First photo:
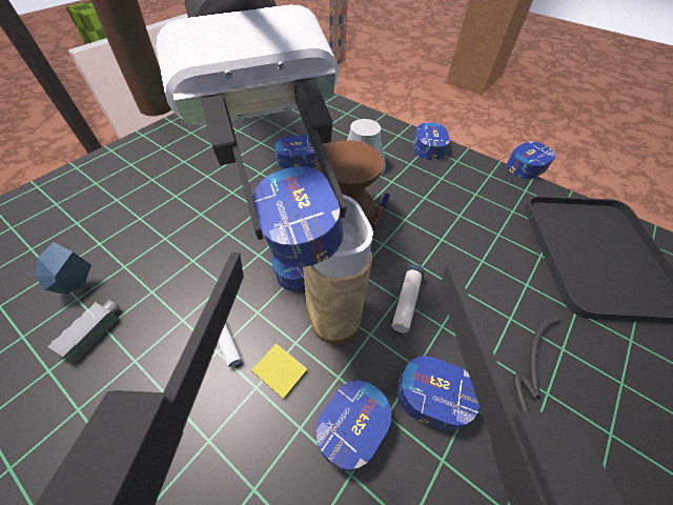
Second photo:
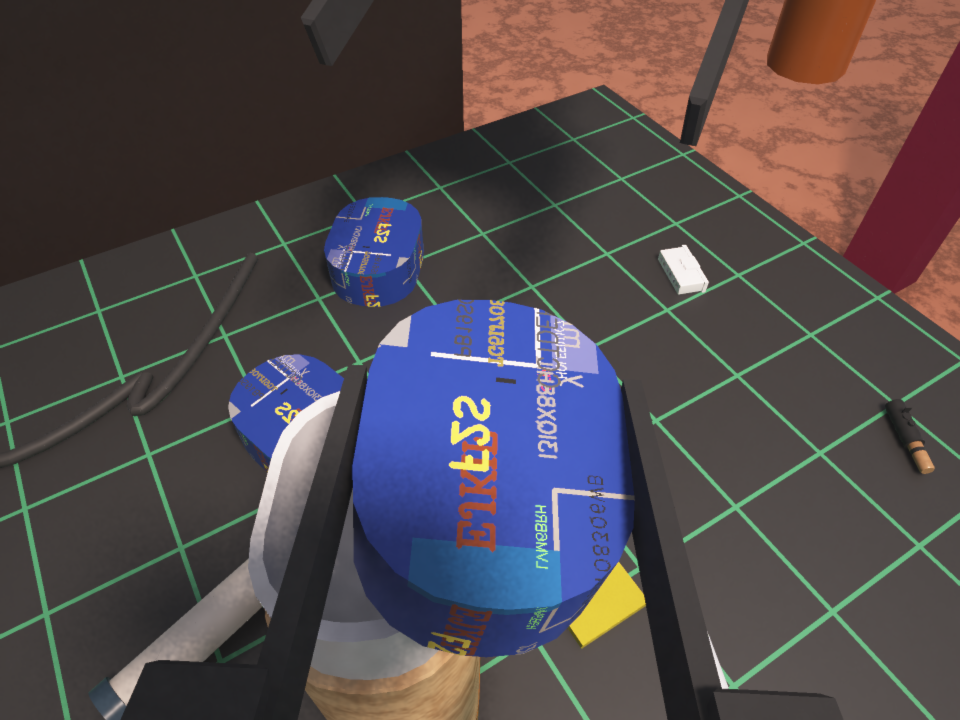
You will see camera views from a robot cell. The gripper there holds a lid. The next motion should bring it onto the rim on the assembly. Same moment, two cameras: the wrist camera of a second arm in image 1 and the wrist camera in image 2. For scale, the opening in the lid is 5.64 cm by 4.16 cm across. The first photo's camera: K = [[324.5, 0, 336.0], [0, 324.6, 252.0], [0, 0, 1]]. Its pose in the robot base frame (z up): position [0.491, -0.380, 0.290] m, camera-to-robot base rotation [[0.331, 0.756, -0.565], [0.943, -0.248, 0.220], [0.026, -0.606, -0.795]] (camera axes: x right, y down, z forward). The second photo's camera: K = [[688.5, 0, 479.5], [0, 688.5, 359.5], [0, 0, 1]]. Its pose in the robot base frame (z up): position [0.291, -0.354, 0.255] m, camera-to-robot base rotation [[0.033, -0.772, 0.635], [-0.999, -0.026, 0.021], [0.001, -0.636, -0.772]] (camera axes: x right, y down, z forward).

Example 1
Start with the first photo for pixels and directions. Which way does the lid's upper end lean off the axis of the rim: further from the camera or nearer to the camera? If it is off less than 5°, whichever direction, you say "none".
none
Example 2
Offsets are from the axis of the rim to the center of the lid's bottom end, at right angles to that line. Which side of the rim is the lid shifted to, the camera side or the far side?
The camera side, 6.3 mm.
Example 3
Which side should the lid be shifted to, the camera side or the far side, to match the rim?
The far side, 6.3 mm.
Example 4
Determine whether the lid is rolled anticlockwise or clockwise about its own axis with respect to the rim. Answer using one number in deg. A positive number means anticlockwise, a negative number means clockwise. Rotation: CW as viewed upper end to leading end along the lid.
0
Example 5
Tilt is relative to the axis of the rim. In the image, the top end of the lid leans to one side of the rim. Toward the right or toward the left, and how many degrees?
Toward the left, 7°
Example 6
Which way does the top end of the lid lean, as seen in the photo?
Left
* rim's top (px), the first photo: [336, 222]
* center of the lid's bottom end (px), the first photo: [302, 227]
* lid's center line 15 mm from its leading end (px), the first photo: [297, 211]
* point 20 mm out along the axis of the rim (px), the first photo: [337, 200]
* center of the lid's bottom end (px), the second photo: [479, 494]
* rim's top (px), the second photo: [363, 497]
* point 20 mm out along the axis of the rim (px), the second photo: [349, 443]
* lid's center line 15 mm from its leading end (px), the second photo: [490, 453]
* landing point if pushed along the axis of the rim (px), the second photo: [479, 502]
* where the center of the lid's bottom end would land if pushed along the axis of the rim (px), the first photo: [302, 230]
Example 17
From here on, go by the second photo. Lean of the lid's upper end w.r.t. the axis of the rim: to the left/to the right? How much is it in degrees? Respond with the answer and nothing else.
8° right
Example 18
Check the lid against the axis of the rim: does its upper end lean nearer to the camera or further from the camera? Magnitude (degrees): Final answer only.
1° nearer
